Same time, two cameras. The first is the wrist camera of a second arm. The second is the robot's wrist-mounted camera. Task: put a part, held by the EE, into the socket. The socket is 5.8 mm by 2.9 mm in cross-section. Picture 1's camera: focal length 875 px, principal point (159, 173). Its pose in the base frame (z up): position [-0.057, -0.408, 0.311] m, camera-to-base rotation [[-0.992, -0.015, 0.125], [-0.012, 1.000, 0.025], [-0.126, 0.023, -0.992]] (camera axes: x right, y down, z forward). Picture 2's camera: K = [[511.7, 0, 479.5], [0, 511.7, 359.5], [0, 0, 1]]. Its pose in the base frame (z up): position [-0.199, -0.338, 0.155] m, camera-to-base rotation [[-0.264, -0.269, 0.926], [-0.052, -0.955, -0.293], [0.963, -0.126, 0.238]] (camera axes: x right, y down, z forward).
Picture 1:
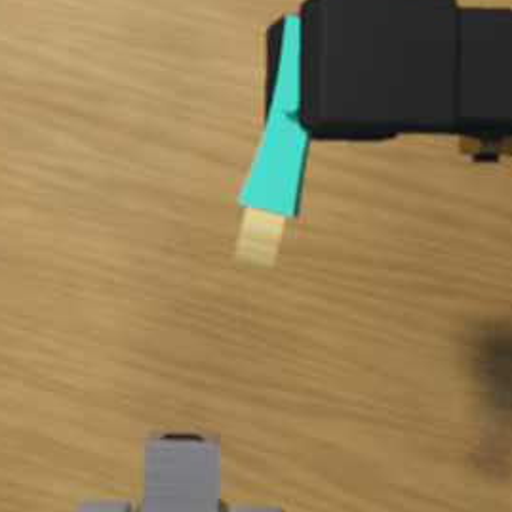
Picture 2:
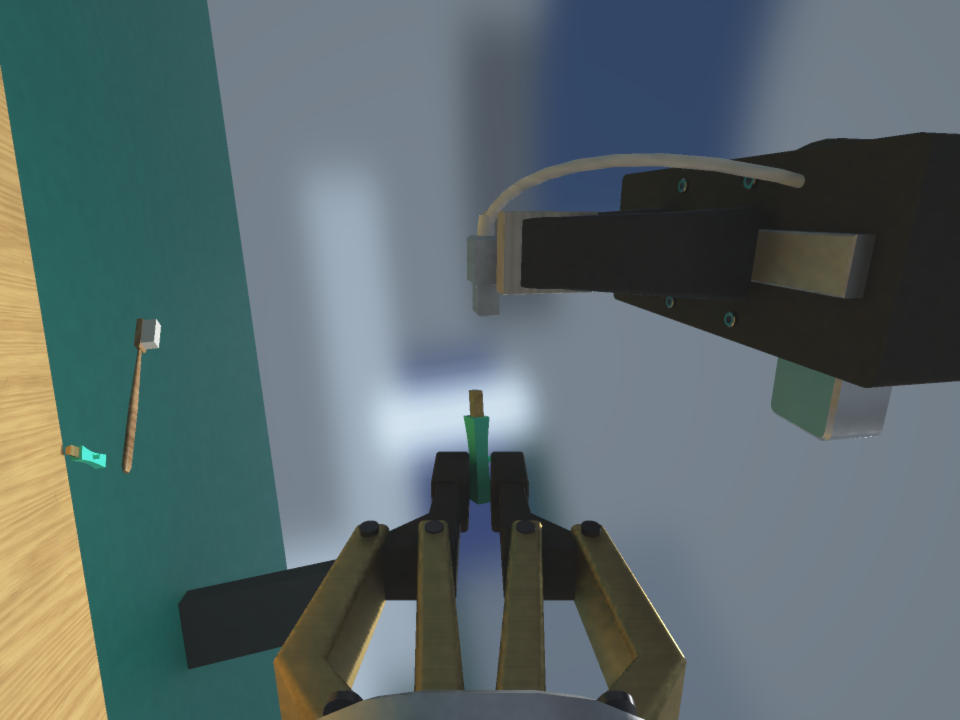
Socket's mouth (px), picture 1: (182, 436)
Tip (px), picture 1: (253, 266)
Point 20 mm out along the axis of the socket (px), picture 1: (185, 284)
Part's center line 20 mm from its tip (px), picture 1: (290, 126)
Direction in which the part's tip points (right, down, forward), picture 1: [-0.26, 0.97, -0.01]
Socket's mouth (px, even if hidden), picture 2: (485, 313)
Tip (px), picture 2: (474, 390)
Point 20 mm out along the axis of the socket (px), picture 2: (485, 373)
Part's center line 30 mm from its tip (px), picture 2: (479, 485)
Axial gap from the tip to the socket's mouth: 22.1 mm
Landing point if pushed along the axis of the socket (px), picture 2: (474, 320)
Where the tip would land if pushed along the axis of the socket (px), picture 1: (251, 428)
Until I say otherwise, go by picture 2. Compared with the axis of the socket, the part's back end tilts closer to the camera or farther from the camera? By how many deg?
Closer, 13°
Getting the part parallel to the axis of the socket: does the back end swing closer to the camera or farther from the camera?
Farther
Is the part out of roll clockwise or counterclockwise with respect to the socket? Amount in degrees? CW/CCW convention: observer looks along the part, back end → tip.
Clockwise, 15°
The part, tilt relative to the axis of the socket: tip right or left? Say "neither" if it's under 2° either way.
Left
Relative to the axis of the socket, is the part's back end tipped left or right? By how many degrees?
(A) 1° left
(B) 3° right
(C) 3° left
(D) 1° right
B
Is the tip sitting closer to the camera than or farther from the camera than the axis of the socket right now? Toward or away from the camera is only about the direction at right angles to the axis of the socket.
Closer
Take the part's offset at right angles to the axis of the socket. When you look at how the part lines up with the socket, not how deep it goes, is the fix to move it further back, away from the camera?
Yes
